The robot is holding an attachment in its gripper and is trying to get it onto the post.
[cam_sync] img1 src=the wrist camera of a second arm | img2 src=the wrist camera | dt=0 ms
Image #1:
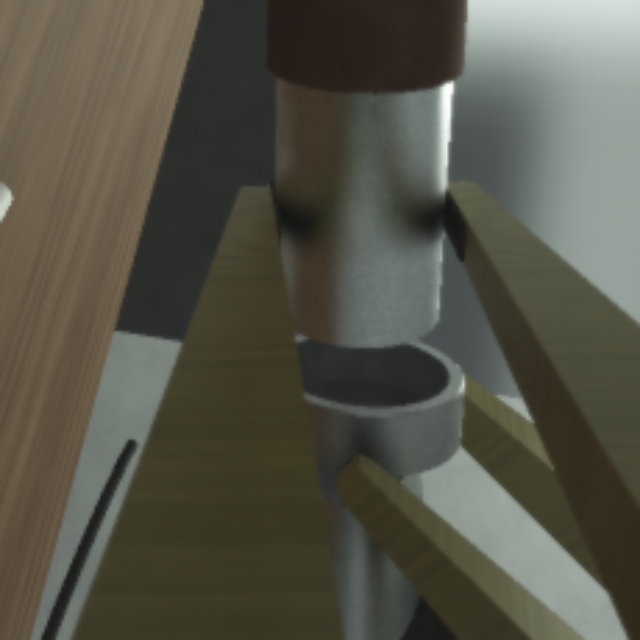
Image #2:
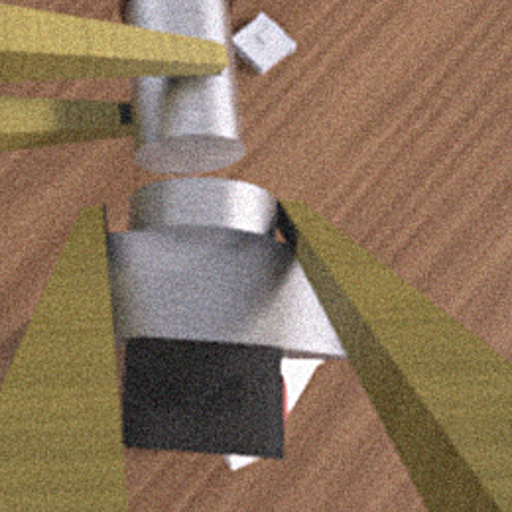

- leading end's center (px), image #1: (362, 368)
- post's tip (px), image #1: (355, 307)
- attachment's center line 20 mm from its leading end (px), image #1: (356, 488)
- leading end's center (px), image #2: (201, 201)
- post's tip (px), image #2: (189, 155)
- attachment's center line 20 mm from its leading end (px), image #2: (200, 295)
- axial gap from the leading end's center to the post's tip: 11 mm
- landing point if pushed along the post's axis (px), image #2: (197, 153)
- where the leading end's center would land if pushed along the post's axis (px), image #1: (364, 303)

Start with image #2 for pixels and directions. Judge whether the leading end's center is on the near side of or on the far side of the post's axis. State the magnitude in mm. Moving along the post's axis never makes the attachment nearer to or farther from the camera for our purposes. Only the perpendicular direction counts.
1 mm to the near side

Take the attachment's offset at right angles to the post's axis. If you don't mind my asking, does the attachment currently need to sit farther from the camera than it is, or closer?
farther

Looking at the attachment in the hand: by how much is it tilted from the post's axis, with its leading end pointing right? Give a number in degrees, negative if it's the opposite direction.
6

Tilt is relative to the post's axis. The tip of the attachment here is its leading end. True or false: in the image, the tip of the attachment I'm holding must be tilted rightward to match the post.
False

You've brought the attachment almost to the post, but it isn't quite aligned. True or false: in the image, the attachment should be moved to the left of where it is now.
True
